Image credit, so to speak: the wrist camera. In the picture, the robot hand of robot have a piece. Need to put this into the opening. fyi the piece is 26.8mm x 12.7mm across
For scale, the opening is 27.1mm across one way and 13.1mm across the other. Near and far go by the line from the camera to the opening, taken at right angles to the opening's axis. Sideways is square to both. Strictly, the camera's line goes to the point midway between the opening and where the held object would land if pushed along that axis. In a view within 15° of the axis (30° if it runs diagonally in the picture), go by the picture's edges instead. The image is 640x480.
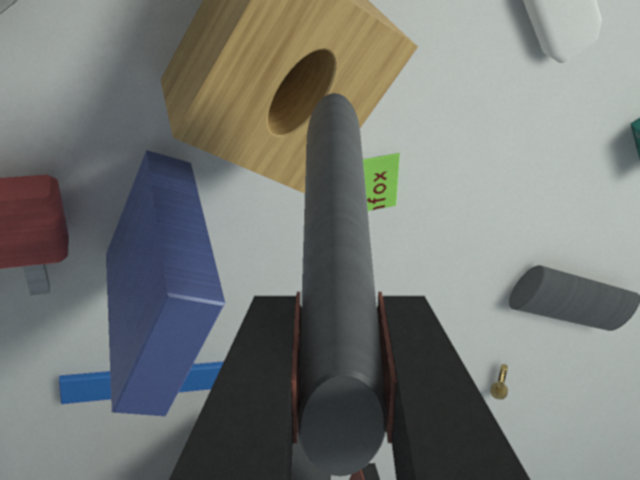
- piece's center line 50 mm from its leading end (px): [338, 299]
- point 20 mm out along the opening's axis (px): [321, 129]
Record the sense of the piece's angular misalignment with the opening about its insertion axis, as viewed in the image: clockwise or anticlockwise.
anticlockwise
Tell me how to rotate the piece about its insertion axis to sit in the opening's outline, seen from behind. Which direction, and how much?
Clockwise, 35.2 degrees
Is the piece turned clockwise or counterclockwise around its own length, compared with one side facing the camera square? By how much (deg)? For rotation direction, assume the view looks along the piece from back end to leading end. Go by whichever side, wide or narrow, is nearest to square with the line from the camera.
clockwise, 2.3°
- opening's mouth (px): [301, 94]
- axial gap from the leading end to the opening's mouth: 29 mm
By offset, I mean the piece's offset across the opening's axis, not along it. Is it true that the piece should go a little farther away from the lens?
Yes
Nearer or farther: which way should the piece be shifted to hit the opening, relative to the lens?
Farther
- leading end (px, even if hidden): [333, 143]
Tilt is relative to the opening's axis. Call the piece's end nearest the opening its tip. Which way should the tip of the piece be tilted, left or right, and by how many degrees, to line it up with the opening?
Left, 15.4 degrees
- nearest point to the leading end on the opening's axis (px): [332, 147]
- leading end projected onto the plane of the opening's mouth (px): [301, 91]
